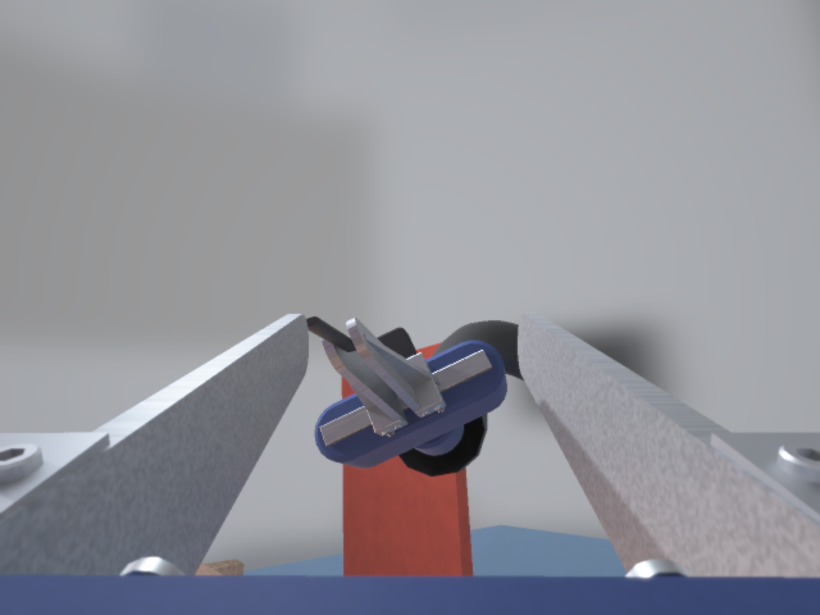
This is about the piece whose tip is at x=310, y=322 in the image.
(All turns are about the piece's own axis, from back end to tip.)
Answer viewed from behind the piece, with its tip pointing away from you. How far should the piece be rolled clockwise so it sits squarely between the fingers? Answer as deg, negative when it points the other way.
10
